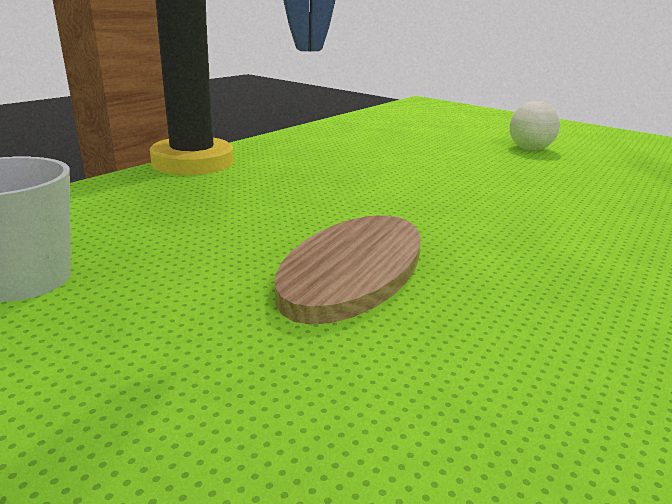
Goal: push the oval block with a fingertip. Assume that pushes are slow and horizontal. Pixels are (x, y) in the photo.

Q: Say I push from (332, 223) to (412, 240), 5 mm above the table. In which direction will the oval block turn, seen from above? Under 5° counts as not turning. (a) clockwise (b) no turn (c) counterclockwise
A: a
